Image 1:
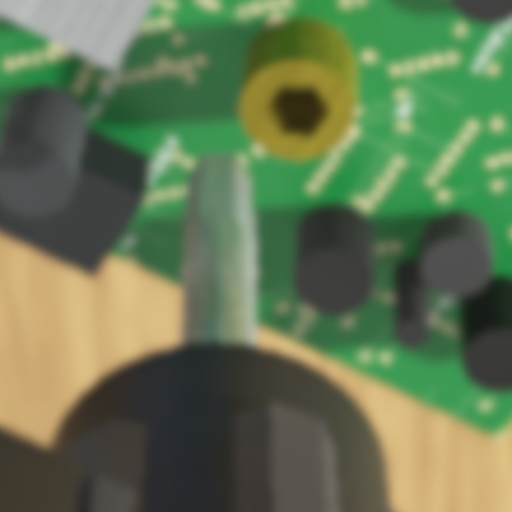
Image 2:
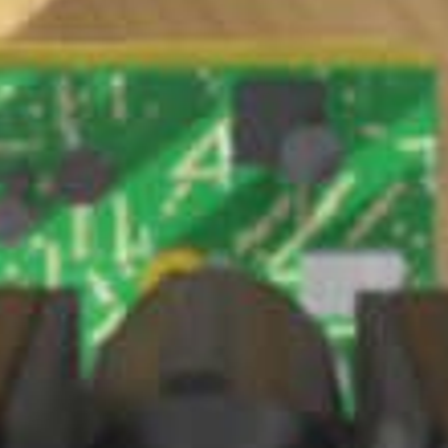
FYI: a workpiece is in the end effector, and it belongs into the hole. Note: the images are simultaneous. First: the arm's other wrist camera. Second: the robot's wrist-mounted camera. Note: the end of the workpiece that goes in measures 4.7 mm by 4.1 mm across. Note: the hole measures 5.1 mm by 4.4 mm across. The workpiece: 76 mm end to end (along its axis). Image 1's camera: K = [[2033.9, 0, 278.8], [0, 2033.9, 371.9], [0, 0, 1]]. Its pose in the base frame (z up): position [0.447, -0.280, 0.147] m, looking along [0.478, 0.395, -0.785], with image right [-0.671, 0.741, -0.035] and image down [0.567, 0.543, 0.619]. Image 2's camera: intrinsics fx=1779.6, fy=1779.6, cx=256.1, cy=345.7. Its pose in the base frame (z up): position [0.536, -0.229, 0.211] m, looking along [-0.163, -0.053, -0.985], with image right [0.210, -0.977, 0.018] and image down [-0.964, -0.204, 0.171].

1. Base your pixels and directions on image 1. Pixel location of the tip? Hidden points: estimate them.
[218, 178]
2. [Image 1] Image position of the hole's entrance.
[297, 110]
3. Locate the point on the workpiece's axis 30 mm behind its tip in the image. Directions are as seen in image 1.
[216, 409]
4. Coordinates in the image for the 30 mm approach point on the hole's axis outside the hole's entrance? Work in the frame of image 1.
[284, 354]
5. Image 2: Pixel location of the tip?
[217, 271]
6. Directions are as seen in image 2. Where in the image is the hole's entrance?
[177, 288]
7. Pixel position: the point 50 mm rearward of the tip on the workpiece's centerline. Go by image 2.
[215, 422]
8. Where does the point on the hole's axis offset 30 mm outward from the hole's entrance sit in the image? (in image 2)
[169, 332]
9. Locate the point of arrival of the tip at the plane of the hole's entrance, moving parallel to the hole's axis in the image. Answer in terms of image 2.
[217, 260]
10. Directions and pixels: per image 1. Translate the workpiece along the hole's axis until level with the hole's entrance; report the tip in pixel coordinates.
[225, 114]
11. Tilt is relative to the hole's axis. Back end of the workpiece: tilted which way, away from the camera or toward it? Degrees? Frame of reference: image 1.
Toward the camera, 6°
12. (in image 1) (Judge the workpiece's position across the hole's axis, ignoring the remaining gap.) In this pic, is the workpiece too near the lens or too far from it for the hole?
Too far
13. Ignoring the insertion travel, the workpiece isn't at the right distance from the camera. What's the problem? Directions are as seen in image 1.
It's too far from the camera.
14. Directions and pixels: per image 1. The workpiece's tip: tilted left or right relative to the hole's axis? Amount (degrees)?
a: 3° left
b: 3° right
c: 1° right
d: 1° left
a
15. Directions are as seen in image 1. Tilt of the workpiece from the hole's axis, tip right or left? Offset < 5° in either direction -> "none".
none
